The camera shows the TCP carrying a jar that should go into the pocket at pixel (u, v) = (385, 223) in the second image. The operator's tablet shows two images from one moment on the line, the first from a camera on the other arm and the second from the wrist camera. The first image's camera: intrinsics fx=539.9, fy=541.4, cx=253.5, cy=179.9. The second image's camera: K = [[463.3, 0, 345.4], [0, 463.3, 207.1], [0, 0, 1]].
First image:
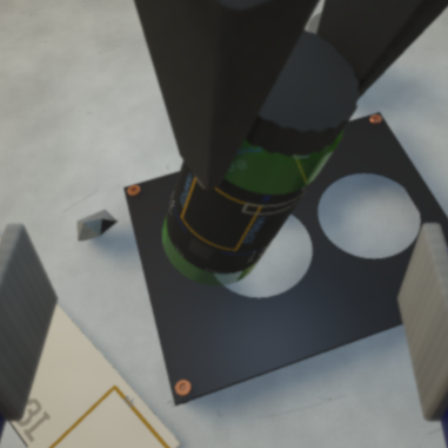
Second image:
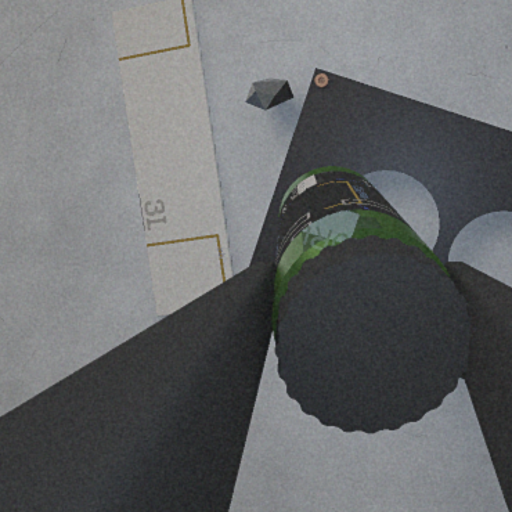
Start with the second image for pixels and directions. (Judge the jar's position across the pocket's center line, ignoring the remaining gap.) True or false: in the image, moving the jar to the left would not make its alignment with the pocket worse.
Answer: False
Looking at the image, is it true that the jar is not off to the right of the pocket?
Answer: Yes
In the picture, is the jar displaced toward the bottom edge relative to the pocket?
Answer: No
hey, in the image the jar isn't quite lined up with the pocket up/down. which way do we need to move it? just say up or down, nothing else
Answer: down
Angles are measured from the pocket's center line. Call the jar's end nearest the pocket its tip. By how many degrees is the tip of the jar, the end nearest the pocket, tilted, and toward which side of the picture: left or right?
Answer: 14° to the left
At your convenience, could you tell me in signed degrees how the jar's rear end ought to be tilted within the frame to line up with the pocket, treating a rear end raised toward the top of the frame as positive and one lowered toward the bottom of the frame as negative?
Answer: +12°
